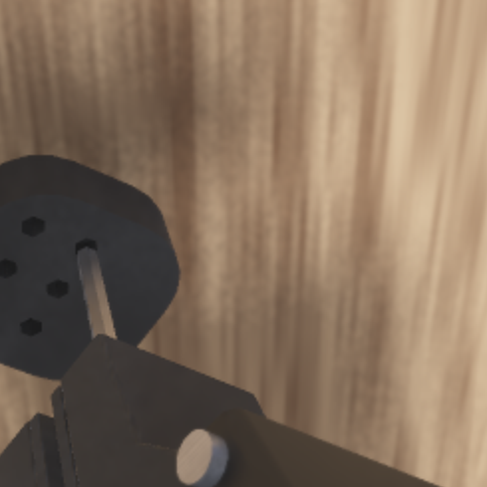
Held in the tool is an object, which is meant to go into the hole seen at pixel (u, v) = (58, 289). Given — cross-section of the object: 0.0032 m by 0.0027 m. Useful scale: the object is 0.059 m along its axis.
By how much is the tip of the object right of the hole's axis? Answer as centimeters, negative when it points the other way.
+0.5

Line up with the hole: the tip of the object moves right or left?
left

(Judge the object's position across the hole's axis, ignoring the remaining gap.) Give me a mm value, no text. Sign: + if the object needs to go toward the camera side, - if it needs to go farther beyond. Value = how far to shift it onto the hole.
-7

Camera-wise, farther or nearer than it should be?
Nearer

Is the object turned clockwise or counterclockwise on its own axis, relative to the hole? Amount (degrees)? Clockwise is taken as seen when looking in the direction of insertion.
Can't tell exactly from this view: somewhere between 19.0° clockwise and 10.0° counterclockwise. A closer look or another angle would help.

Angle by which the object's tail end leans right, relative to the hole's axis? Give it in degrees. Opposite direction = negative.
0.0
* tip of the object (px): (86, 254)
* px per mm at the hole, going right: 6.6
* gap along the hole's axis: 0.1 cm
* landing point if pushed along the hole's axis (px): (85, 248)
